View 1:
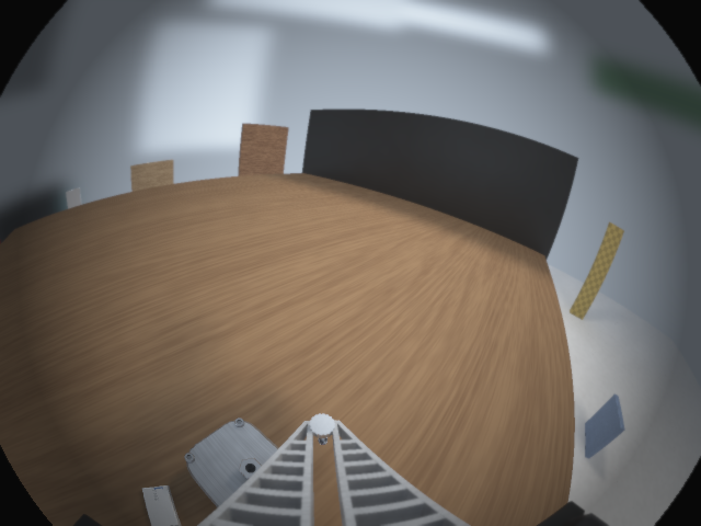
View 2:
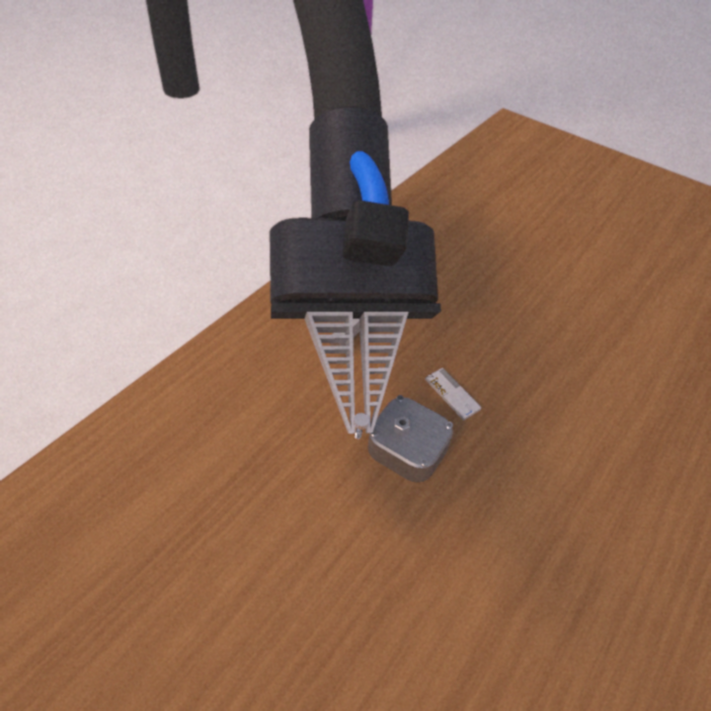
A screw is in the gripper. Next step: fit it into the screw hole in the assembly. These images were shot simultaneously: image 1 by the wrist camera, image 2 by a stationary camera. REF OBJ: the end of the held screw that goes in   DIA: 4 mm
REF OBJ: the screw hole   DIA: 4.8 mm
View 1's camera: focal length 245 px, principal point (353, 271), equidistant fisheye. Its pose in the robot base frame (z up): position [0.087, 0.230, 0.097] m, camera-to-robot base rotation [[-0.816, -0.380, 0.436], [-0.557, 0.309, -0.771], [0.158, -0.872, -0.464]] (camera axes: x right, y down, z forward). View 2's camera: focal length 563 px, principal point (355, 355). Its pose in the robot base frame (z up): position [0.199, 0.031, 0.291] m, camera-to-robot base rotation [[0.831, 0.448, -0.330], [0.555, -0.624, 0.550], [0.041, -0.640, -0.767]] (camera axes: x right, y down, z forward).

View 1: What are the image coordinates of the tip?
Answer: (322, 441)
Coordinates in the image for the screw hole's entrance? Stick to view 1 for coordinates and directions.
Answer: (250, 468)
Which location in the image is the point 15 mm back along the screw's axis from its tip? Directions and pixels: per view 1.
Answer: (322, 427)
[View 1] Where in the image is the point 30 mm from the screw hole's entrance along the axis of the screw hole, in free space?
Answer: (235, 445)
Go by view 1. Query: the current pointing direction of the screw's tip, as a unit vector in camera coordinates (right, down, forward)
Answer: [-0.08, 0.87, 0.48]
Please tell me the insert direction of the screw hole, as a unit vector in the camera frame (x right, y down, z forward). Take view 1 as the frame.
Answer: [-0.16, 0.87, 0.46]
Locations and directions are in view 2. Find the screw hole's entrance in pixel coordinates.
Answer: (402, 422)
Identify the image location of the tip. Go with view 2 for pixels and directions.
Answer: (357, 436)
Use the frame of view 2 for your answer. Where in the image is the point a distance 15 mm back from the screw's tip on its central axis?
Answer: (360, 422)
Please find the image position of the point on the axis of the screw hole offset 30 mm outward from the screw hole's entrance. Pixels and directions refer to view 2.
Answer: (407, 395)
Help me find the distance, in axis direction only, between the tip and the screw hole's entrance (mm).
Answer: 8.9 mm
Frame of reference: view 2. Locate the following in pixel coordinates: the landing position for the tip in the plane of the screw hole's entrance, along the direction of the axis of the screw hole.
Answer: (357, 443)
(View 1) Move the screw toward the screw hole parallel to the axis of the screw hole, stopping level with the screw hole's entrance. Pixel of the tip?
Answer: (321, 447)
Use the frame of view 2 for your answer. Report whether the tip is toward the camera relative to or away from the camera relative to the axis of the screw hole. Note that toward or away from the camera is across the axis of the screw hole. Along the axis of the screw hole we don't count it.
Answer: toward
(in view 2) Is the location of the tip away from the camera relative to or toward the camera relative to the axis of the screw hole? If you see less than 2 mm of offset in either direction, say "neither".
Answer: toward
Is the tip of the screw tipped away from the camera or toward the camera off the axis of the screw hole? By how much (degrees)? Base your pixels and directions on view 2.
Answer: toward, 1 degree
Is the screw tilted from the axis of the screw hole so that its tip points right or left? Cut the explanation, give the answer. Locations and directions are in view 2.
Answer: left
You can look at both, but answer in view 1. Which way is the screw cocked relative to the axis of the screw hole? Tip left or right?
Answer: right
